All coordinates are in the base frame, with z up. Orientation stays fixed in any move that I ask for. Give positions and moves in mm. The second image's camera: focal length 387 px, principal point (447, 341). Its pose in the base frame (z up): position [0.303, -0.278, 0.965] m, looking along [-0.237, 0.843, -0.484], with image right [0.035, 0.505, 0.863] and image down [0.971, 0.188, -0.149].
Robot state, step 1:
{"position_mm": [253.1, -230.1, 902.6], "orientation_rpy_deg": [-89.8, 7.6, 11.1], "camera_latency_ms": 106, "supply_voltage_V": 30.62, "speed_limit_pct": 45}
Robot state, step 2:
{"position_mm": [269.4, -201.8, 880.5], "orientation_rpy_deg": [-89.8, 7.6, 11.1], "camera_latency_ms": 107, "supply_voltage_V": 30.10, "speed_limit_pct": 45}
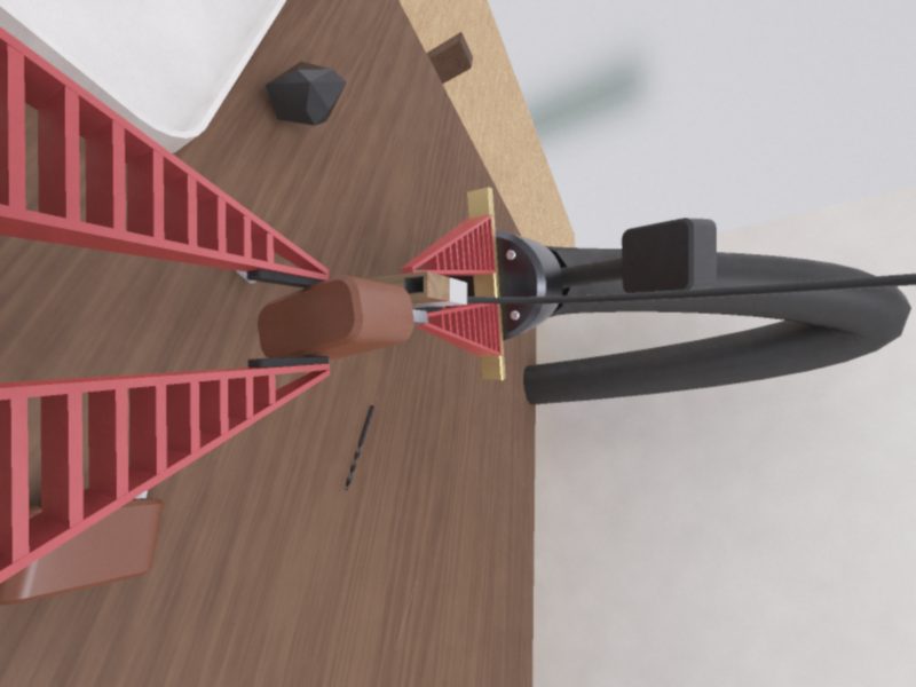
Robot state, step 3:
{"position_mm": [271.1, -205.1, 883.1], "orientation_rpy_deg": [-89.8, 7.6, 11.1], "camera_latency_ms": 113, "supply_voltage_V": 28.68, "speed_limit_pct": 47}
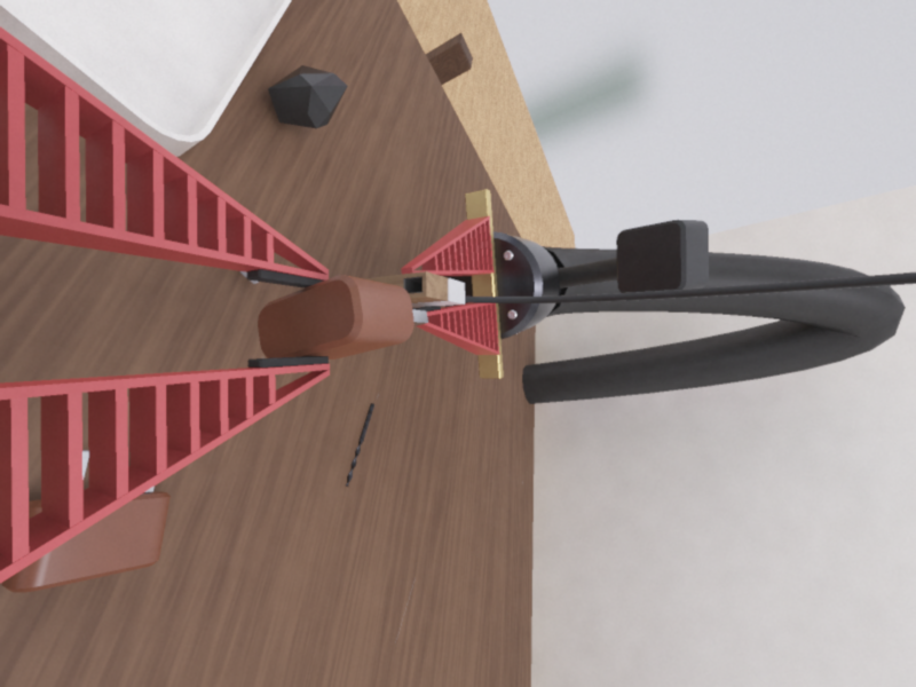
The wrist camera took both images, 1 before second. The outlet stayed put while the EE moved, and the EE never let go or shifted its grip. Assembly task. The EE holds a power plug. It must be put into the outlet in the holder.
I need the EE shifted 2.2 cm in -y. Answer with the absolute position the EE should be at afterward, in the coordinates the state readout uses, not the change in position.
[271.1, -227.1, 883.1]
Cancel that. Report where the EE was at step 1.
[253.1, -230.1, 902.6]
